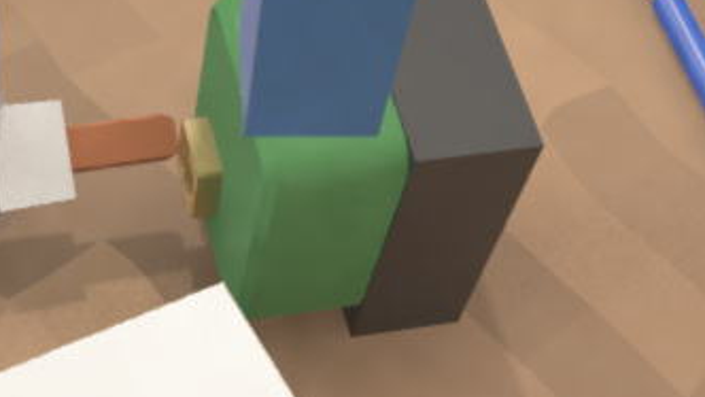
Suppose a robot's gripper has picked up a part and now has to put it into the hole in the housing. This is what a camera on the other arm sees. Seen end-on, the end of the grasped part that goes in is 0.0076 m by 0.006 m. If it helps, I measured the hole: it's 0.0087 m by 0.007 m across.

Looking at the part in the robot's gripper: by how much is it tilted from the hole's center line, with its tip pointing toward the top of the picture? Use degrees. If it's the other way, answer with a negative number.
1
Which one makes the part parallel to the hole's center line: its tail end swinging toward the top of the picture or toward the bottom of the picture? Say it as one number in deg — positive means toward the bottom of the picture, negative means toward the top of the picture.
-1
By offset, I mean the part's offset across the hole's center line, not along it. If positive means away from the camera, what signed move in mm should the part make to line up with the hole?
-5.7 mm
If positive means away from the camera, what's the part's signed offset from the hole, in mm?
+5.7 mm
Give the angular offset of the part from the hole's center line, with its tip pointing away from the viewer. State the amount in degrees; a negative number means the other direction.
1
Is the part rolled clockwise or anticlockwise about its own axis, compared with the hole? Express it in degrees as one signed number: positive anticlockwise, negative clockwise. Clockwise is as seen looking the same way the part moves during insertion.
-34
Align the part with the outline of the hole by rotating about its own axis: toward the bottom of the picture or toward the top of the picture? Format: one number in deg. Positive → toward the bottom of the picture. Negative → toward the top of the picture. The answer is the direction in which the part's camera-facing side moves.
-34
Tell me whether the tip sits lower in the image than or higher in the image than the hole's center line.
higher
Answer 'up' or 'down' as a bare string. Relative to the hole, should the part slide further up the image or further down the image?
down
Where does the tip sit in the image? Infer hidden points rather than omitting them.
[174, 135]
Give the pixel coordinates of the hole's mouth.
[186, 169]
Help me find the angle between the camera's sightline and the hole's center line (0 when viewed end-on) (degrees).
79 degrees
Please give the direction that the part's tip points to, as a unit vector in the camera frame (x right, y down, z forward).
[0.97, -0.17, 0.17]
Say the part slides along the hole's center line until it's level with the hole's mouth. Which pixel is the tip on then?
[175, 135]
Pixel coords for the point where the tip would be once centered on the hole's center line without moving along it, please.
[185, 169]
